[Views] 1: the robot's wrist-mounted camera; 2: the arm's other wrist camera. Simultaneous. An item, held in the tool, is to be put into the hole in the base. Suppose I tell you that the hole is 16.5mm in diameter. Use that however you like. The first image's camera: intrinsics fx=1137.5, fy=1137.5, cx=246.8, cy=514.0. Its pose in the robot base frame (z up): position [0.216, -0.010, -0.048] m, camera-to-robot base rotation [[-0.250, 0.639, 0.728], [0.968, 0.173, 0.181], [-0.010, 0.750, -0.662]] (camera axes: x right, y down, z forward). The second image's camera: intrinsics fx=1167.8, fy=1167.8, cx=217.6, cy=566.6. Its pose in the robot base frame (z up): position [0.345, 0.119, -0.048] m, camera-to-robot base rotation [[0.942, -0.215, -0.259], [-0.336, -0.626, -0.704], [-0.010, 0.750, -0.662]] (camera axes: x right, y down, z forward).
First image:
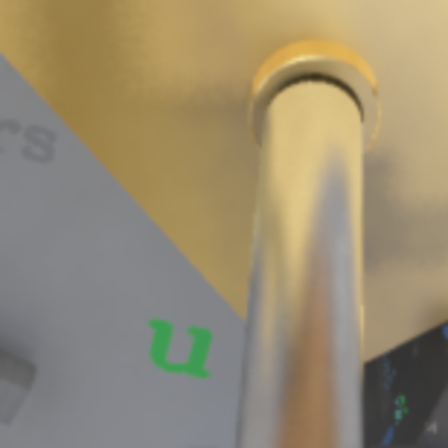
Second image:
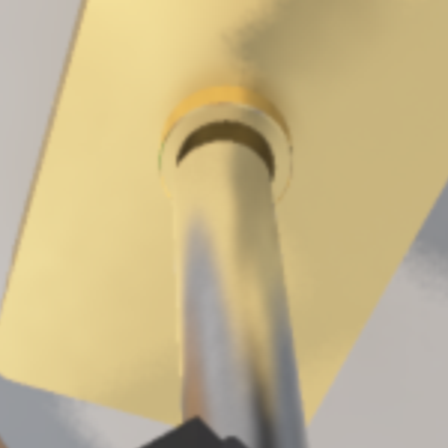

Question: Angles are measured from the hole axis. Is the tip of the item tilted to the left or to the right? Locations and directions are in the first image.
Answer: The tip is tilted to the right.
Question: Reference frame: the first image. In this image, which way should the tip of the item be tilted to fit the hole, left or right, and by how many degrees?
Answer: Left, 3 degrees
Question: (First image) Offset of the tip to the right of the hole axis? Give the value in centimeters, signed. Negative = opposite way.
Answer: -0.04
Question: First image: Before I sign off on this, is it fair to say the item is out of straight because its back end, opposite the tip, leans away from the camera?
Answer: Yes
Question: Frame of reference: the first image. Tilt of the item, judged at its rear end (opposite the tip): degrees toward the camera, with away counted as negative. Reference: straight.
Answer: -2°
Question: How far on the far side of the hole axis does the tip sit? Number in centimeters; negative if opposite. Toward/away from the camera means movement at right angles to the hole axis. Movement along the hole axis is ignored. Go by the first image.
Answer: -0.12
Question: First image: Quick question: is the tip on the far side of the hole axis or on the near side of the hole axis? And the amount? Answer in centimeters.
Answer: Near side, 0.12 cm
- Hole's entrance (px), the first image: (314, 119)
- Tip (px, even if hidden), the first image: (312, 123)
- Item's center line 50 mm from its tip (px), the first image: (304, 325)
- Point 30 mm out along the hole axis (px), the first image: (320, 223)
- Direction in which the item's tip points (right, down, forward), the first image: [0.06, -0.77, 0.63]
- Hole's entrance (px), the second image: (225, 167)
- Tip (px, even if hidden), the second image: (221, 184)
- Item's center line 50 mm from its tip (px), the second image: (239, 385)
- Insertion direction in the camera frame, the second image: [0.01, -0.75, 0.66]
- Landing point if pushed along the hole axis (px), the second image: (221, 173)
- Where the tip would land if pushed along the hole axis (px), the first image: (312, 113)
